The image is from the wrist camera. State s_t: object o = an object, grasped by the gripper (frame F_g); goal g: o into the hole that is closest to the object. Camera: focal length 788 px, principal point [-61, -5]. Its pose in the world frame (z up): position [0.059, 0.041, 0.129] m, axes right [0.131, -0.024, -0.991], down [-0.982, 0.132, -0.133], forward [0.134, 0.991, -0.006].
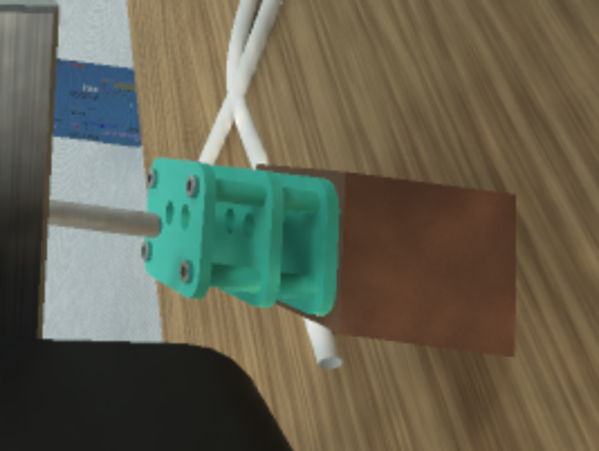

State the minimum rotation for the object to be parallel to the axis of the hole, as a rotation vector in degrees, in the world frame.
[0, 0, 0]
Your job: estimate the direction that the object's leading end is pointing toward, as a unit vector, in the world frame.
[0.00, 0.00, -1.00]
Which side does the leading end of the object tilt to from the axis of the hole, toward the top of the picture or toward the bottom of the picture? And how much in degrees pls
0°
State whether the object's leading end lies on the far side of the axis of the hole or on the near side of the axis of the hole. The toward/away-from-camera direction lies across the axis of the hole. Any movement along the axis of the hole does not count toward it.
Near side
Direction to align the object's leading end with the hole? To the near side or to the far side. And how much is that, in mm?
Far side, 3 mm
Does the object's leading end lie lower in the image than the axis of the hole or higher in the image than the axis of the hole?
Lower
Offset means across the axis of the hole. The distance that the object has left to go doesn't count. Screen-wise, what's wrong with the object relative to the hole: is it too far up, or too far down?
It's too far down on the screen.
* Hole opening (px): [184, 217]
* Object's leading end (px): [159, 226]
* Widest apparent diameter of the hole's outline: 27 px
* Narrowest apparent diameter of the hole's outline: 9 px
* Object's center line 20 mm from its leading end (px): [70, 214]
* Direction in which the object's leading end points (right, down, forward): [0.99, 0.13, 0.01]
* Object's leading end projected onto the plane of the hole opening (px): [188, 230]
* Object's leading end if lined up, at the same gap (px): [156, 213]
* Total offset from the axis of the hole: 4 mm
